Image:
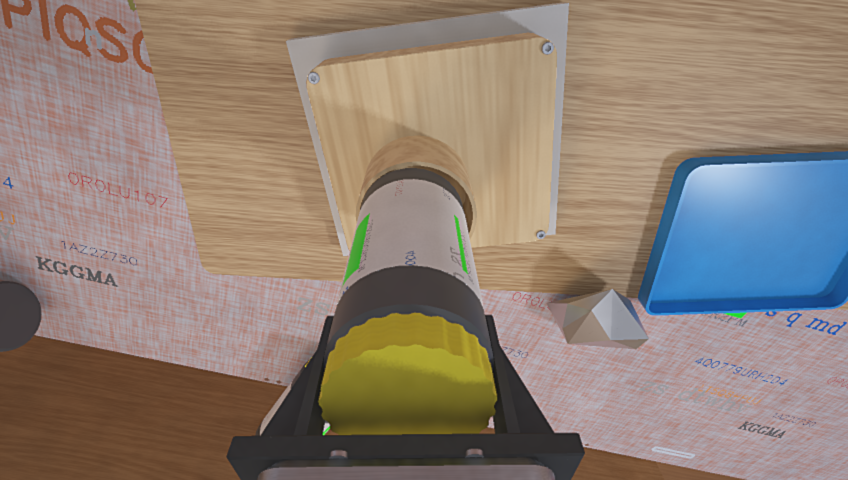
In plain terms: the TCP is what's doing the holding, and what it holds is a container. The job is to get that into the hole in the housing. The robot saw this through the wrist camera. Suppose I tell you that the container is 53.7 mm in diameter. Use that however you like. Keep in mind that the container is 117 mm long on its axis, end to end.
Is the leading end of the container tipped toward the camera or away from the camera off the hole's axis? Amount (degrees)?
0 degrees
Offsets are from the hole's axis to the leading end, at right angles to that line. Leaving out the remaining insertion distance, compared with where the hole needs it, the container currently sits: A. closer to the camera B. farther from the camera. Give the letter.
A
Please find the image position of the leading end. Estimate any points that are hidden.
(412,214)
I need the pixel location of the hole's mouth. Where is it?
(416,218)
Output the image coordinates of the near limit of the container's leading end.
(413,170)
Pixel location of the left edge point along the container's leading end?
(365,213)
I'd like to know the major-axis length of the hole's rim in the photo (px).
113 px
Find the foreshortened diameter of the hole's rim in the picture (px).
99 px
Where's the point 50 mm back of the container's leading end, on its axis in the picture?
(411,270)
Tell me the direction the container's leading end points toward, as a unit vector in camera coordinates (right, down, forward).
[-0.01, -0.53, 0.85]
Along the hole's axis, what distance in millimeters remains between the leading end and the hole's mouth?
0 mm
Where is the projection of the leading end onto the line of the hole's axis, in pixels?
(416,219)
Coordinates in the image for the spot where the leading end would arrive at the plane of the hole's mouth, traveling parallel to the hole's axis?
(412,214)
